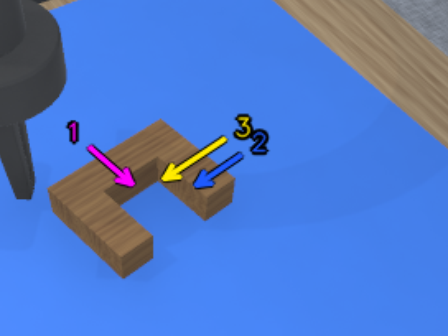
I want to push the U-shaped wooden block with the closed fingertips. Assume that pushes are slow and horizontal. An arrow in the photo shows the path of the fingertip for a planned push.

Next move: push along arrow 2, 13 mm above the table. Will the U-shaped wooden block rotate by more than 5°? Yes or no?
Yes
